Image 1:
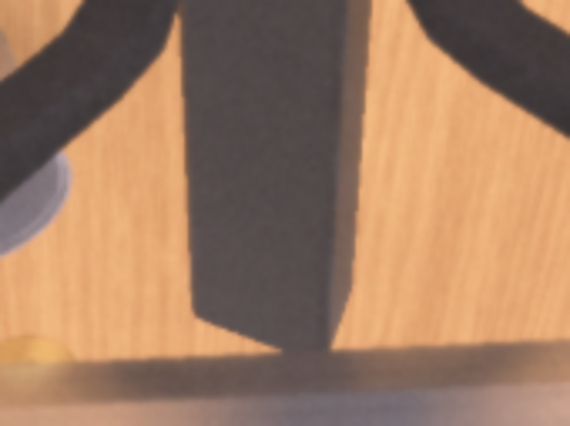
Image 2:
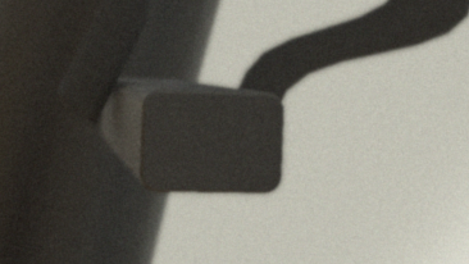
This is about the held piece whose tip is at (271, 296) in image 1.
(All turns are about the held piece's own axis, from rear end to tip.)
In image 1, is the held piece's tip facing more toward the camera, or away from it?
away
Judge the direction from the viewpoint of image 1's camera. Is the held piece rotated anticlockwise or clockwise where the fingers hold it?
clockwise
